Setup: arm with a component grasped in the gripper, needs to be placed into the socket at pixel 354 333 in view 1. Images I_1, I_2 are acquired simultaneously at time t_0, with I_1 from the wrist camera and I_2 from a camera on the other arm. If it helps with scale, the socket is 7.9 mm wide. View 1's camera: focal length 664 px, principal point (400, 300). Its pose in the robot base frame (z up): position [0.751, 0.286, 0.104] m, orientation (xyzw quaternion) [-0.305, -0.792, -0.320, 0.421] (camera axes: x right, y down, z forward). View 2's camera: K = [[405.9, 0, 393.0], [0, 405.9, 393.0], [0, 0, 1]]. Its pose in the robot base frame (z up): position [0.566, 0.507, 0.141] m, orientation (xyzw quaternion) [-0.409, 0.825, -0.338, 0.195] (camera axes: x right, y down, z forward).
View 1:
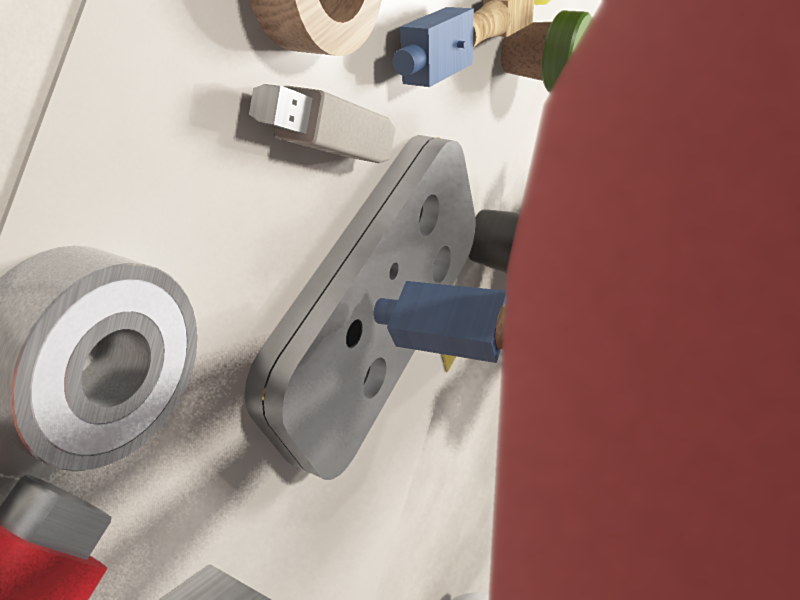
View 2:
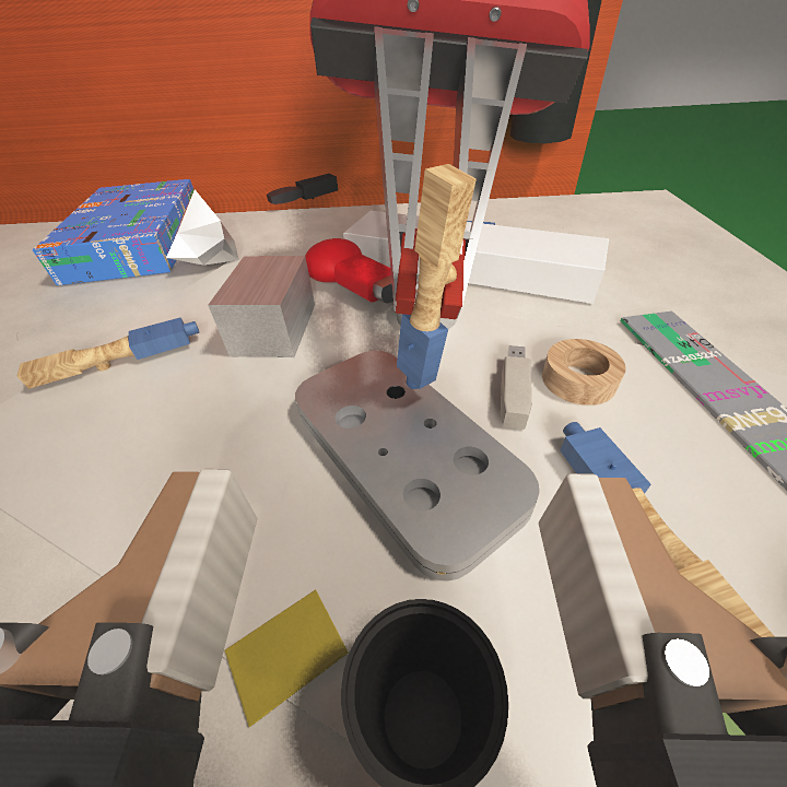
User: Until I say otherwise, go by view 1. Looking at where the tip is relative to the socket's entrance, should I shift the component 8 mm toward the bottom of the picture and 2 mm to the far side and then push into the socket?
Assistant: No. Swing the component's tail end 9° toward the bottom of the picture, pivoting on its tip. Then make that move, and slide it straight in.
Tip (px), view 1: (379, 310)
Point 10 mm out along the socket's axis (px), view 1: (384, 343)
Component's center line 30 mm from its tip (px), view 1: (483, 324)
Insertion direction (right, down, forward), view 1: [-0.86, -0.25, 0.44]
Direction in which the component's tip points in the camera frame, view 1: [-0.91, -0.11, 0.40]
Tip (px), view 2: (414, 383)
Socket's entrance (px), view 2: (395, 392)
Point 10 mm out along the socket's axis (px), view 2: (394, 375)
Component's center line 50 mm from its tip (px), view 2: (430, 287)
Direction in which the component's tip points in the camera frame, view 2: [-0.08, 0.65, 0.76]
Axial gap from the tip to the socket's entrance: 6 mm
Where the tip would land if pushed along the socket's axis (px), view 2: (414, 393)
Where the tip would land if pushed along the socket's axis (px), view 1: (359, 304)
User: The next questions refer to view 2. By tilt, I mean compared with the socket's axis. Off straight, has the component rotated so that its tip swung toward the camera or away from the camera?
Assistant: Away from the camera
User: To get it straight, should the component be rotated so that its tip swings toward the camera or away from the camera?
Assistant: Toward the camera
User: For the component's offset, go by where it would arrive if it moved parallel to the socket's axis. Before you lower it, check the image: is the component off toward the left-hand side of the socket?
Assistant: No
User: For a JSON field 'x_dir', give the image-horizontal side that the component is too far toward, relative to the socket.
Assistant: right
